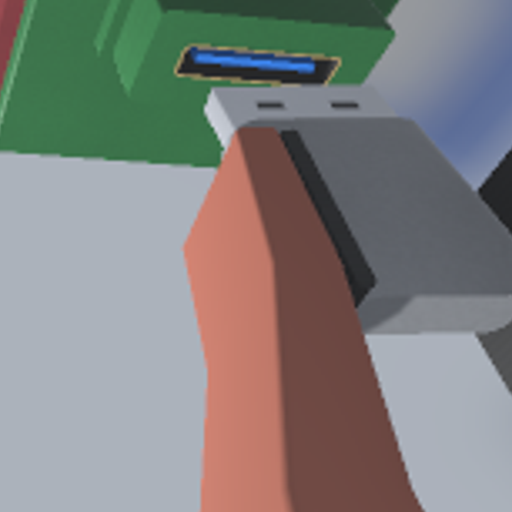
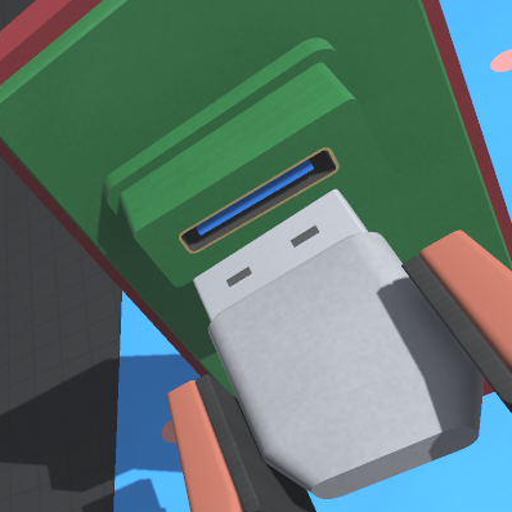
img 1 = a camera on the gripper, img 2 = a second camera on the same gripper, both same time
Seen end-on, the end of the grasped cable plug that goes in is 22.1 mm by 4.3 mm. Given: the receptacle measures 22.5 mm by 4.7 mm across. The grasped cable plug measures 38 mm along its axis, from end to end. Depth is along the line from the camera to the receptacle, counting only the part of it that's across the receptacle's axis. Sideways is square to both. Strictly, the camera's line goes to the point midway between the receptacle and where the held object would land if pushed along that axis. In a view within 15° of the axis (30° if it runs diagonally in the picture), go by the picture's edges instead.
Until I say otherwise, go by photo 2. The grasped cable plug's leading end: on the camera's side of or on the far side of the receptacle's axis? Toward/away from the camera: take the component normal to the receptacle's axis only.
Far side

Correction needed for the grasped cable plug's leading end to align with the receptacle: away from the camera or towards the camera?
Towards

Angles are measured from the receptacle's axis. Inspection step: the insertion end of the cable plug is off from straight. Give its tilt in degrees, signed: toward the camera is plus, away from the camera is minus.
4°

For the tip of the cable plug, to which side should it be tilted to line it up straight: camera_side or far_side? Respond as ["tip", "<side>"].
["tip", "far_side"]

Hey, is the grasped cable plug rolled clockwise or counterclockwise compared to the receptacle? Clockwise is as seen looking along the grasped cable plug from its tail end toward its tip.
Counterclockwise

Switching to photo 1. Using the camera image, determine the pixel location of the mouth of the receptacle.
(257, 66)

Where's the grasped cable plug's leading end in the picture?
(287, 98)

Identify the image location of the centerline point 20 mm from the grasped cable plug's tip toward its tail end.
(353, 195)

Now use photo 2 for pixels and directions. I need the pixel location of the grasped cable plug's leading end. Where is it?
(265, 242)

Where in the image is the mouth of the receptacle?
(255, 203)

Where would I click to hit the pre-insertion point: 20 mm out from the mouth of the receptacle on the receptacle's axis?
(306, 291)

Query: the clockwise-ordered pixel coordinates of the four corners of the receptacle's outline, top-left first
(179, 235), (326, 148), (337, 169), (192, 253)

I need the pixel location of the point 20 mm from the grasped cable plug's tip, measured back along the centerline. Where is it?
(323, 344)

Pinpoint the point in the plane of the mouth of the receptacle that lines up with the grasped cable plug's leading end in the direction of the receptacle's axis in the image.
(248, 211)

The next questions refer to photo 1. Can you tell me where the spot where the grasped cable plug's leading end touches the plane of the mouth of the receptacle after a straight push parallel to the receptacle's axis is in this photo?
(268, 64)
